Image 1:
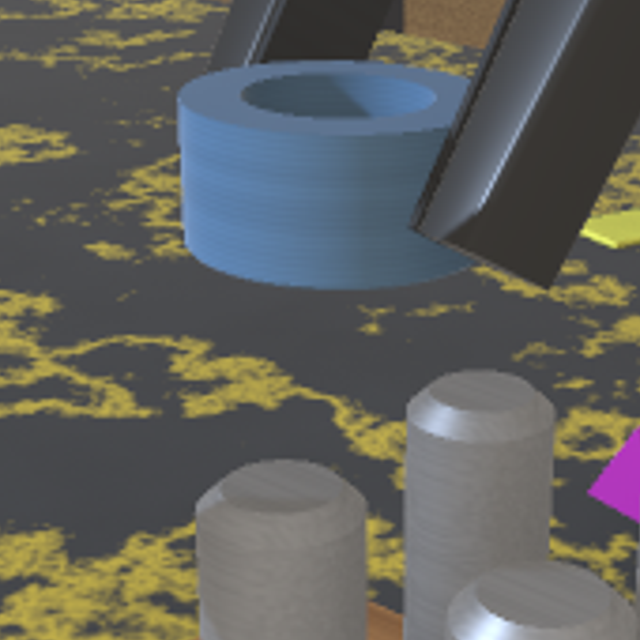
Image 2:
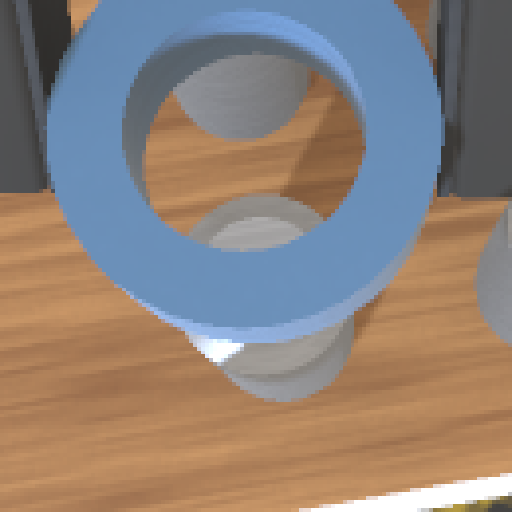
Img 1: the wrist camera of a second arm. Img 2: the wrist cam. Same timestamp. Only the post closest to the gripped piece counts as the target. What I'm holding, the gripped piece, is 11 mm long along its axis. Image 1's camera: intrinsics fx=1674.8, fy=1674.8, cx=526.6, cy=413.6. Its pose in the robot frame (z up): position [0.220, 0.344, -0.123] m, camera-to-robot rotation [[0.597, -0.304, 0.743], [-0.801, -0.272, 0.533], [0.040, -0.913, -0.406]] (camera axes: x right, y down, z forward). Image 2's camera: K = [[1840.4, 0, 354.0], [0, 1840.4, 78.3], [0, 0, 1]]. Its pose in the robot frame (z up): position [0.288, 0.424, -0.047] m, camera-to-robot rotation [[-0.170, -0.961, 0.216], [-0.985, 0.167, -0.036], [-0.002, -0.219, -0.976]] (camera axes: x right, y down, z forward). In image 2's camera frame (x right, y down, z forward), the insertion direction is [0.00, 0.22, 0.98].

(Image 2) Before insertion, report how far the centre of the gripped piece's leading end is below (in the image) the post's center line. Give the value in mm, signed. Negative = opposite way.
-5.5
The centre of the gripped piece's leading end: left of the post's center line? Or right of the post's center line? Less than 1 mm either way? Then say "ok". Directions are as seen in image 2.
ok
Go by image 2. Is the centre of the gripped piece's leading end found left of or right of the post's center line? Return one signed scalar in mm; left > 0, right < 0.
-0.6
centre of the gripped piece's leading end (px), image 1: [339, 240]
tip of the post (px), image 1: [281, 486]
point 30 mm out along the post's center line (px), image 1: [273, 110]
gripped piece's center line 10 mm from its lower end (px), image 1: [338, 110]
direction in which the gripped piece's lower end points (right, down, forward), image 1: [-0.04, 0.91, 0.41]
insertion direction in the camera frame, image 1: [-0.04, 0.91, 0.41]
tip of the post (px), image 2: [260, 281]
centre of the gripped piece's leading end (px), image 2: [255, 162]
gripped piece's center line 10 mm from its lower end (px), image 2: [245, 132]
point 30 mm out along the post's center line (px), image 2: [234, 223]
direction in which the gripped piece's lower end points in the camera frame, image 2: [0.00, 0.22, 0.98]
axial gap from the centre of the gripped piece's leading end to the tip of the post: 19.4 mm
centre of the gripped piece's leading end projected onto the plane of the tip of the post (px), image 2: [269, 207]
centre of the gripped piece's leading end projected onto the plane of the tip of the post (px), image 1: [340, 469]
